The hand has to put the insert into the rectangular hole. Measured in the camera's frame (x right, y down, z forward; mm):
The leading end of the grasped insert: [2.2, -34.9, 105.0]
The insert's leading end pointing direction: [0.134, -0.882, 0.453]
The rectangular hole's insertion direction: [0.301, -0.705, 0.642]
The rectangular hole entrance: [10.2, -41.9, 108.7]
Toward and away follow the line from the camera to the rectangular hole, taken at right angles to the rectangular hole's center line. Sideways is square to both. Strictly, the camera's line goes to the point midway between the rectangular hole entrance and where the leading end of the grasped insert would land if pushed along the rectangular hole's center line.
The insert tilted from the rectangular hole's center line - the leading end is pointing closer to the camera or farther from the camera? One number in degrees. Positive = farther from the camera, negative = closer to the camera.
-10
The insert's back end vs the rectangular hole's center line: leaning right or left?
Right
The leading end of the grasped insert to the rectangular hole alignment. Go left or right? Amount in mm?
Right, 4 mm
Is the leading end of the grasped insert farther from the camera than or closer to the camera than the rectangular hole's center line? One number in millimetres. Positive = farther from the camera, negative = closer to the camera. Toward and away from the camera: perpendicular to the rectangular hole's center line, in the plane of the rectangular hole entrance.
4
